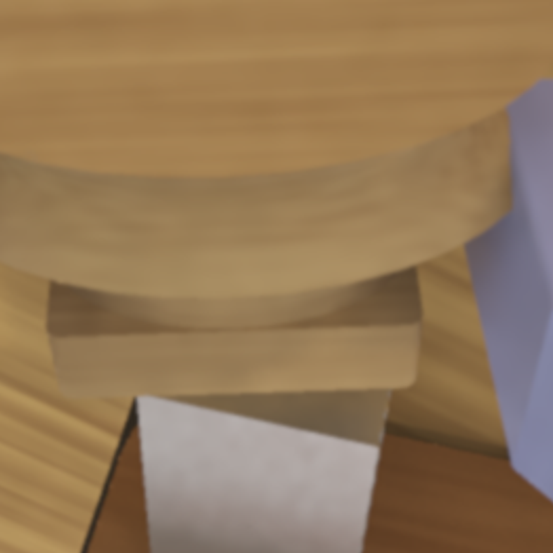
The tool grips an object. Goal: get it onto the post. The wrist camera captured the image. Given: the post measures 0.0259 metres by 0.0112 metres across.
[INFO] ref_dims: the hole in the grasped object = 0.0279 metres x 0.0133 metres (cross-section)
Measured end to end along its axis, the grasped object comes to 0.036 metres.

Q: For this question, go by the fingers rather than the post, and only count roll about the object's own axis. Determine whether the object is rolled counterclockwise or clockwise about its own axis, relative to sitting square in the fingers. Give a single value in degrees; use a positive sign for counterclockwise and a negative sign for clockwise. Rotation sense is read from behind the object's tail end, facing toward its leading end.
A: 0

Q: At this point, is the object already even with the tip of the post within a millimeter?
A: No

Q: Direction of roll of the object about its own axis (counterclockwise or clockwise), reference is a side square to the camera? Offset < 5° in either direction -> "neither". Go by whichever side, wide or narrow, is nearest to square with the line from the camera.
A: neither
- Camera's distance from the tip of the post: 14.5 cm
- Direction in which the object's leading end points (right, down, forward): [0.06, 0.67, 0.74]

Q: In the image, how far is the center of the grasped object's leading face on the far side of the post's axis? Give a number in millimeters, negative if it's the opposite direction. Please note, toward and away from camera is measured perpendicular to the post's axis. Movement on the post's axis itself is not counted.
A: -4.0

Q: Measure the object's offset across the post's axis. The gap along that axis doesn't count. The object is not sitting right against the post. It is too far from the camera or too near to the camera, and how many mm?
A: Too near to the camera, by 4.0 mm.
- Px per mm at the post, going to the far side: 7.9
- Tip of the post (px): (267, 376)

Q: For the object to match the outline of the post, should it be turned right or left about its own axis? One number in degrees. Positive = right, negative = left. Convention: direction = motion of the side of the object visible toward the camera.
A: -15
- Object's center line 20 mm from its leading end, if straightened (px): (237, 178)

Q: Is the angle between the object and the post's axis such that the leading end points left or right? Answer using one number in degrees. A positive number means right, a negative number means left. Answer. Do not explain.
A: 2

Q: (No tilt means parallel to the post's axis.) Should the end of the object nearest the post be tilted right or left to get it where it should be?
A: left
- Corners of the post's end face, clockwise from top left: (165, 310), (396, 358), (378, 447), (137, 393)
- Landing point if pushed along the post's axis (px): (233, 406)

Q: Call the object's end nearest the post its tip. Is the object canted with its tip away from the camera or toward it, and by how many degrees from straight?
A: Tip toward the camera, 3°

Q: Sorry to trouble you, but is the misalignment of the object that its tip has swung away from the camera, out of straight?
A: No
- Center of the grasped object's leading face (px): (234, 316)
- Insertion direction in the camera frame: [0.02, 0.64, 0.77]
